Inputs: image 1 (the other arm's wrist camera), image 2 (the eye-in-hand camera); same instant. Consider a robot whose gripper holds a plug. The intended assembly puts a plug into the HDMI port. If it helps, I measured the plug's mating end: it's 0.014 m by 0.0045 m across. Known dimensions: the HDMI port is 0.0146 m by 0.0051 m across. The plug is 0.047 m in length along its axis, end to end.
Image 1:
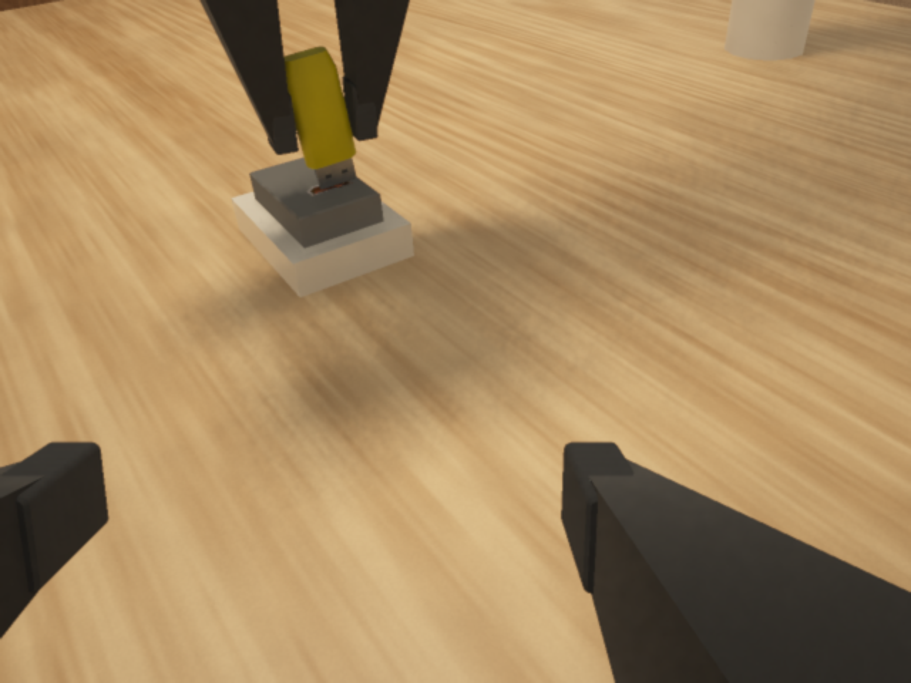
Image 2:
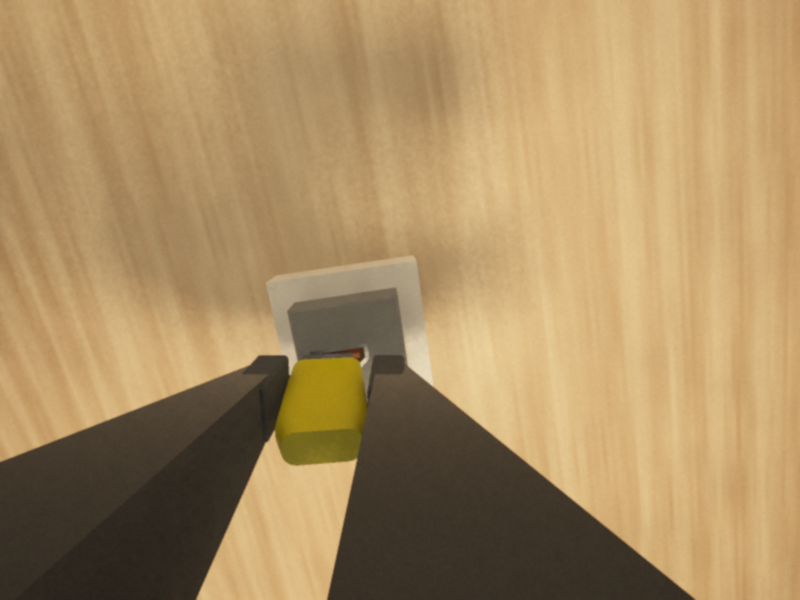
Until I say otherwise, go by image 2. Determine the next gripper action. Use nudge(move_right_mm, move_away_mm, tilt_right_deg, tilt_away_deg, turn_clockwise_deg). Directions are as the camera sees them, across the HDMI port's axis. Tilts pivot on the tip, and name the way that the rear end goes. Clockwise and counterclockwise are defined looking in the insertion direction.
nudge(3.2, -1.3, -5, 3, -8)
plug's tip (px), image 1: (337, 181)
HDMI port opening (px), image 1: (328, 186)
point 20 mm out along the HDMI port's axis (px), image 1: (320, 133)
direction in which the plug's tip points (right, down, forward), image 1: [0.13, 0.75, 0.65]
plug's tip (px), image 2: (328, 361)
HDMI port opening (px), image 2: (340, 359)
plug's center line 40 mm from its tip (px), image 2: (323, 429)
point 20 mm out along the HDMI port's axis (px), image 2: (333, 387)
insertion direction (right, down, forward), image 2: [-0.05, -0.22, 0.97]
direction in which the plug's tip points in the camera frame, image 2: [-0.14, -0.20, 0.97]
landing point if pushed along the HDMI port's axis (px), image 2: (328, 360)
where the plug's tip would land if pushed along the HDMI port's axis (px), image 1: (337, 183)

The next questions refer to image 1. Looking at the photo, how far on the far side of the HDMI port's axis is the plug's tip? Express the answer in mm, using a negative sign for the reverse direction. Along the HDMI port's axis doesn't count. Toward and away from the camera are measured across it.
1.1

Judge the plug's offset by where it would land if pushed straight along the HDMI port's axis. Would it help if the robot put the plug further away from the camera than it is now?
No

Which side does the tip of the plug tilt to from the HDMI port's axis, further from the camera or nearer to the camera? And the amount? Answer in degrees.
further, 2 degrees

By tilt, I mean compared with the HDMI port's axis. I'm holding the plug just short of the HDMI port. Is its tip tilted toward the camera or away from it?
Away from the camera.

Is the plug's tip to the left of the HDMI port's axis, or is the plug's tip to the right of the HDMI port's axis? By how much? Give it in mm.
right, 3.3 mm
